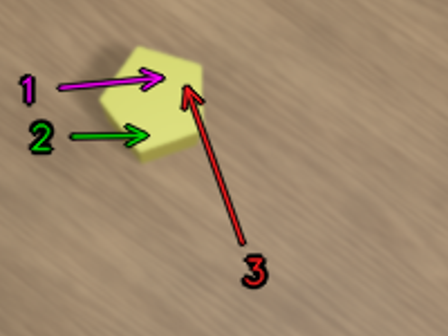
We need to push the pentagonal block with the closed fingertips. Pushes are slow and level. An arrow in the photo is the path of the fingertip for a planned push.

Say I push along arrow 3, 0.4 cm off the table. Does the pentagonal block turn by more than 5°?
Yes.
